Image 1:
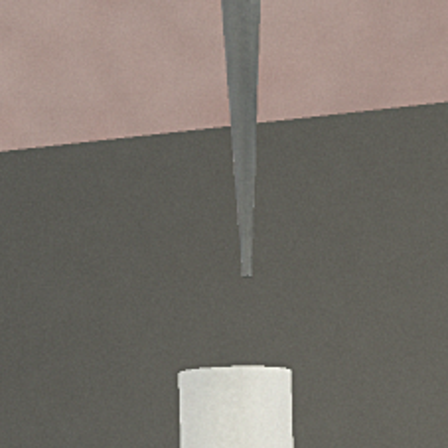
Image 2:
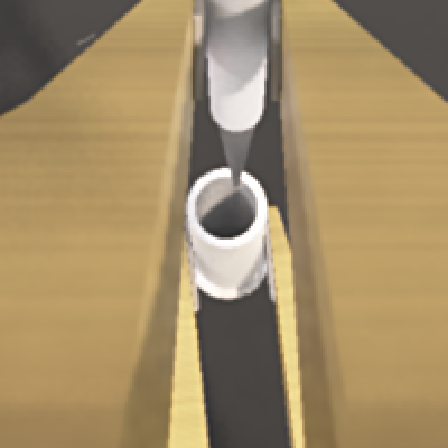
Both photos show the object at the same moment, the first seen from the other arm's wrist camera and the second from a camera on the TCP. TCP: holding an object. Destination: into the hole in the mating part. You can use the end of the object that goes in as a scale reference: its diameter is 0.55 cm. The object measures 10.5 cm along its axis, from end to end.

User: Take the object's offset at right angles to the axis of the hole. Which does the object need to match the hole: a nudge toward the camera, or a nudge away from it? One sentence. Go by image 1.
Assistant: It needs a nudge toward the camera.
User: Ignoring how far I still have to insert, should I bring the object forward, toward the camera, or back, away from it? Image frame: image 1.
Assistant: I should bring it forward.
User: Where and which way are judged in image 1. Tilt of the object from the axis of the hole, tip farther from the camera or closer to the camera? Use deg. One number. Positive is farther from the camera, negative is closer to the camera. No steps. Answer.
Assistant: 0
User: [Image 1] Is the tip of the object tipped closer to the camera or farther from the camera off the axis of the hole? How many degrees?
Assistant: 0 deg
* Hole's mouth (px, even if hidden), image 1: x=234, y=372
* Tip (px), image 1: x=247, y=276
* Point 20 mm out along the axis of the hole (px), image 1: x=230, y=196
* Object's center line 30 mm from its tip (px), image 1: x=241, y=11
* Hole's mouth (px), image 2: x=226, y=207
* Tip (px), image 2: x=236, y=183
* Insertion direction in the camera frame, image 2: [-0.02, 0.39, 0.92]
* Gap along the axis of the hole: 0.011 m
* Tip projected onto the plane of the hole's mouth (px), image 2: x=236, y=199
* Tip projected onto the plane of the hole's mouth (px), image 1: x=249, y=372
